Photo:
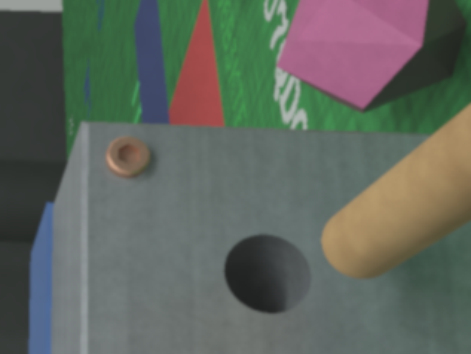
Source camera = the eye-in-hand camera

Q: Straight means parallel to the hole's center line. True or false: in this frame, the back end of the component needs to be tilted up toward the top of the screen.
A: True
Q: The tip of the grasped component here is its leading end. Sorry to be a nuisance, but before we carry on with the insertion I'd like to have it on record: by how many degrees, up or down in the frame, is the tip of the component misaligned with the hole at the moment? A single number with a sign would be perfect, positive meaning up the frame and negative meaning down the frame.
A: +5°
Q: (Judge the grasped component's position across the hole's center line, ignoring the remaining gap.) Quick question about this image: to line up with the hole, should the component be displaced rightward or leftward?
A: It should be displaced leftward.
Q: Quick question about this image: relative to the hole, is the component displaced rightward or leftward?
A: It's displaced rightward.
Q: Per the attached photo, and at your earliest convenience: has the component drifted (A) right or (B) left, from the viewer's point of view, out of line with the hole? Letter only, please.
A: A
